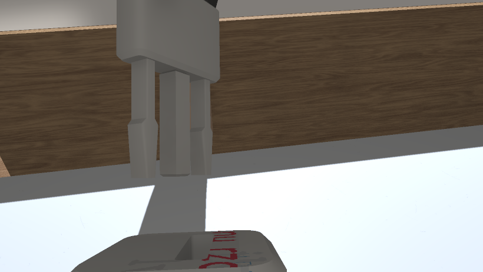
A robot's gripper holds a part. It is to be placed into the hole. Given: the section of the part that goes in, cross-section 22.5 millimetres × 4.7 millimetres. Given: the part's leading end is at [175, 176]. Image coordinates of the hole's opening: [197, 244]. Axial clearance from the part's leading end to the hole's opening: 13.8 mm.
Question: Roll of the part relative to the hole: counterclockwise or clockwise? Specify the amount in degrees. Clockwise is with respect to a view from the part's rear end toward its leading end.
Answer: 32.9° clockwise
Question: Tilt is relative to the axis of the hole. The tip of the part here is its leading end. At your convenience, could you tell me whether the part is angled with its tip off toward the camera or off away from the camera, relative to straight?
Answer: Away
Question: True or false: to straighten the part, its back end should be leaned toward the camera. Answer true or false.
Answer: false
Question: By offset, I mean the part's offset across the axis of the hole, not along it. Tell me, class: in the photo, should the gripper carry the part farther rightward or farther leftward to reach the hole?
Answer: It should carry it farther rightward.
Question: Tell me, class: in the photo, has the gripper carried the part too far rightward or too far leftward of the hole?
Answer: It has carried it too far leftward.
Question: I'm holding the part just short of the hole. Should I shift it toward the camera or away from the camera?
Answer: I should shift it toward the camera.
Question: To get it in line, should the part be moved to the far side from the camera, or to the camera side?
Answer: To the camera side, 5.9 mm.
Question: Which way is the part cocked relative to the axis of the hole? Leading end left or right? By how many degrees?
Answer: 0.7° left
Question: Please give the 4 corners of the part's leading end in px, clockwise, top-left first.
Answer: [130, 178], [196, 174], [211, 174], [147, 178]
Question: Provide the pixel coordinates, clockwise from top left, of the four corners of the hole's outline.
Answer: [191, 235], [214, 234], [207, 259], [173, 260]
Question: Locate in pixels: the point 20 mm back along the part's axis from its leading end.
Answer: [174, 85]
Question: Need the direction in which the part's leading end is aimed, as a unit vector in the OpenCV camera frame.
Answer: [0.02, 1.00, -0.06]
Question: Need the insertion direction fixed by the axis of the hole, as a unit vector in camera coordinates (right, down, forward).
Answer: [0.03, 1.00, -0.08]
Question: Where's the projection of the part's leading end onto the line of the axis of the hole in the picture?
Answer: [196, 175]
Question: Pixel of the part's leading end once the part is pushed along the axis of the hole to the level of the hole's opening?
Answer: [176, 240]
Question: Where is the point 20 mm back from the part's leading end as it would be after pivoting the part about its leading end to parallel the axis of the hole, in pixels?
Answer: [173, 86]
